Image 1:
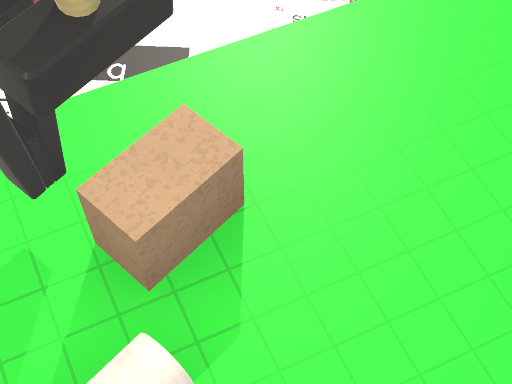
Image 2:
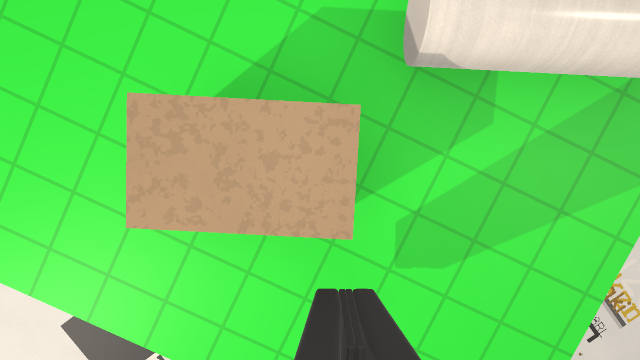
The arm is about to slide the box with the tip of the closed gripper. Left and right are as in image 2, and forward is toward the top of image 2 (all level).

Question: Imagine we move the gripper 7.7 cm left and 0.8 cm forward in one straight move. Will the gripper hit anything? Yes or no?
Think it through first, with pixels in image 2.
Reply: Path of the gripper's tip: [345, 315] to [150, 296]
Height above the table: 3.1 cm to 3.1 cm
Nothing is in the way.
Answer: No
